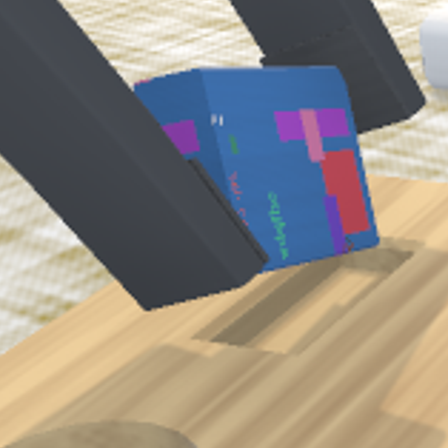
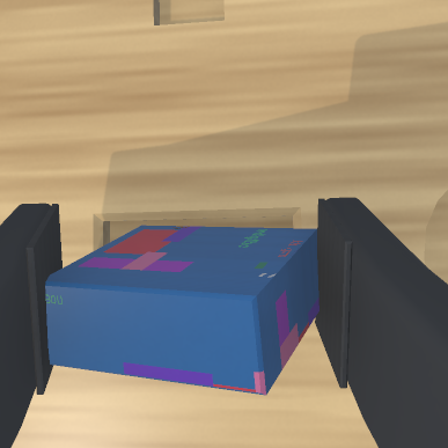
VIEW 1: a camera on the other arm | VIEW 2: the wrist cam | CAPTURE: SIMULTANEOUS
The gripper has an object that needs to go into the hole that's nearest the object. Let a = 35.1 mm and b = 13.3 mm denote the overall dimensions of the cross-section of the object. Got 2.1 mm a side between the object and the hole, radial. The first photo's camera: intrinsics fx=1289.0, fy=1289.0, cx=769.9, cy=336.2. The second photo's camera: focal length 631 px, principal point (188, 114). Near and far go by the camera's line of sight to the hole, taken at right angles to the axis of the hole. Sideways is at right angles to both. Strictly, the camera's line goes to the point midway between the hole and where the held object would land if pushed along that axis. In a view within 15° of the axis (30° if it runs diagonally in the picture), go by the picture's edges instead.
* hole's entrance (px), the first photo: (316, 287)
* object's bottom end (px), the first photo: (287, 265)
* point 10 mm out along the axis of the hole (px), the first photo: (305, 236)
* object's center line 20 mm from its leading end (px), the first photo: (260, 147)
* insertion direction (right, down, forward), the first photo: [0.01, 0.86, 0.51]
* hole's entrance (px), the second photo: (195, 262)
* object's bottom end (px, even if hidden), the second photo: (228, 261)
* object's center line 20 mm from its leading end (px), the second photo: (180, 301)
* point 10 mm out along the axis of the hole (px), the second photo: (188, 266)
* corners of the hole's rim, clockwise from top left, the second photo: (100, 221), (292, 215), (297, 307), (101, 309)
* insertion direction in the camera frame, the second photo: [0.15, 0.16, 0.98]
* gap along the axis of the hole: 8.1 mm
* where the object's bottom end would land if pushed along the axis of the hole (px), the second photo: (231, 258)
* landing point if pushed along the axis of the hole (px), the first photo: (296, 306)
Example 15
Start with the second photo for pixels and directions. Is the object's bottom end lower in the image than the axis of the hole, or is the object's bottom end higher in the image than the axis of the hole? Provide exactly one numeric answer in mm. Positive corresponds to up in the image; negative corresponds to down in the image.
0.9
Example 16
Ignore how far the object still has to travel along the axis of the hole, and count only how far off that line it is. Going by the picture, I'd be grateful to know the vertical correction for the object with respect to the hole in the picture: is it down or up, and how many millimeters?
Down, 0.9 mm
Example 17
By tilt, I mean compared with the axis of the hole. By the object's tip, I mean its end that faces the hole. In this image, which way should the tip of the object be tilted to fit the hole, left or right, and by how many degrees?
Left, 17 degrees
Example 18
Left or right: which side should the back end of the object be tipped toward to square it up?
Right
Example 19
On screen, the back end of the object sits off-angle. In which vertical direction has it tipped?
Down
